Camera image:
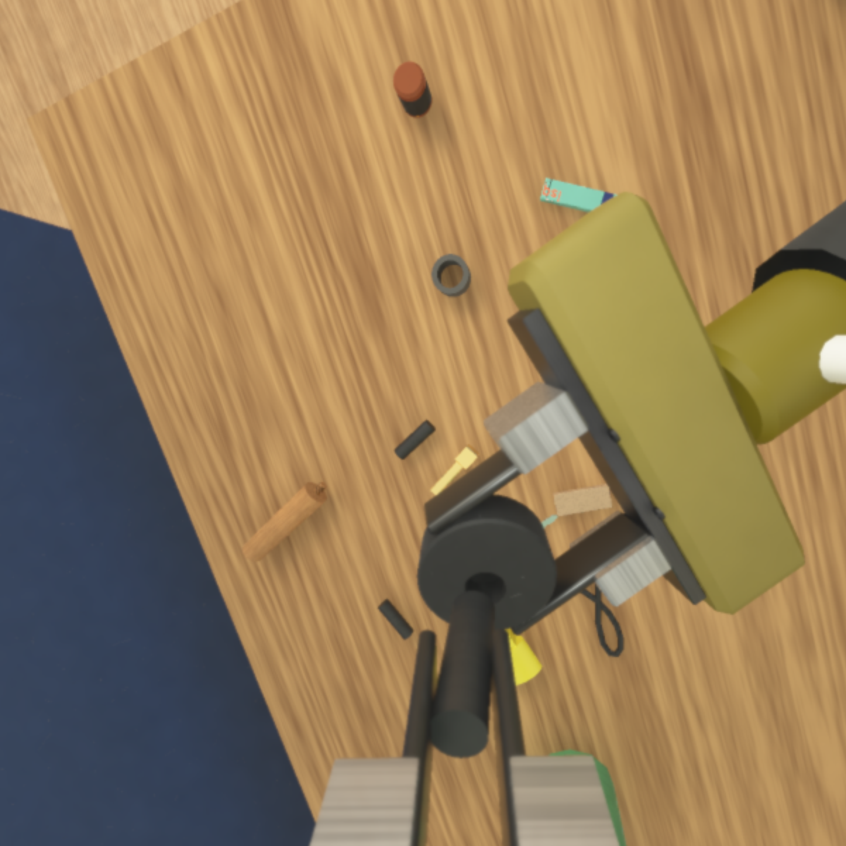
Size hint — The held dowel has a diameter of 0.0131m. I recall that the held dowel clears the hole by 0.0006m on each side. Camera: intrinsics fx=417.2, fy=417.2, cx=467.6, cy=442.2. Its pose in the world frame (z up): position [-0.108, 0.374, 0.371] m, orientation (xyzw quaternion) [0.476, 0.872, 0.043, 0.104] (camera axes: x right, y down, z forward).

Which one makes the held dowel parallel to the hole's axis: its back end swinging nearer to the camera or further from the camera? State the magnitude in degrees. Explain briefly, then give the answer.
If it were straight, the held dowel would be seen about 43° from end-on
It's seen about 37° from end-on
Its back end leans 43 - 37 = 6° nearer to the camera, so its tip points further from the camera
Answer: further, 6 degrees
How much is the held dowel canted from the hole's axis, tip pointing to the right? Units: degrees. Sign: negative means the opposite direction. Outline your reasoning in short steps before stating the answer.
Tip at [473, 609]
30 mm back along its center line: [463, 690]
If it were straight, that would be at [476, 701]
The difference has a component of 12.5 px to the left
At about 4.17 px/mm, that's 12.5 / 4.17 = 3.0 mm
Its back end leans asin(3.0 / 30) = 6° that way, so its tip points to the right
Answer: 6
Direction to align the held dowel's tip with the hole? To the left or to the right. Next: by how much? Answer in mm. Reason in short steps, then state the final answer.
Tip at [473, 609], hole at [484, 589]
Gap along the axis ≈ 10.8 mm
Pushed straight in, it lands at [472, 585]
Its miss has a component of 11.8 px to the left
Scale that way ≈ 3.01 px/mm
Offset = 11.8 / 3.01 = 3.9 mm
Answer: right, 3.9 mm
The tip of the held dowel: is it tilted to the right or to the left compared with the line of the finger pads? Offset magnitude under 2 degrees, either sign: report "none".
right
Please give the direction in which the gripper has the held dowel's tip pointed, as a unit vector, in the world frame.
[-0.05, -0.09, -0.99]
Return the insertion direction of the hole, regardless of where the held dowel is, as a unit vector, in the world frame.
[-0.09, -0.23, -0.97]
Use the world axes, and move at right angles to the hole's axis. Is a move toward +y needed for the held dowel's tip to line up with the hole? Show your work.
Move to the right ≈ 3.9 mm, along [-0.57, 0.81, -0.14]
Move further from the camera ≈ 2.0 mm, along [0.82, 0.54, -0.21]
y: 3.9 × 0.81 + 2.0 × 0.54 = 4.2 mm
Answer: yes
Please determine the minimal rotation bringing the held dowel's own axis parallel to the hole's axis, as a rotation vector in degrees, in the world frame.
[-8, 2, 0]
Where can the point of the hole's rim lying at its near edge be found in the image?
[484, 572]
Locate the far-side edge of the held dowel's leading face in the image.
[474, 627]
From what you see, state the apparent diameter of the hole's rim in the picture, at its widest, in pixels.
43 px
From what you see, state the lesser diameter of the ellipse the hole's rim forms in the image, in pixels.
34 px
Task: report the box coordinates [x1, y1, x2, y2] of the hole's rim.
[463, 572, 506, 606]
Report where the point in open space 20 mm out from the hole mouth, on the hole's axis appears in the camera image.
[488, 637]
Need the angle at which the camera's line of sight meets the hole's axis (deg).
41 degrees
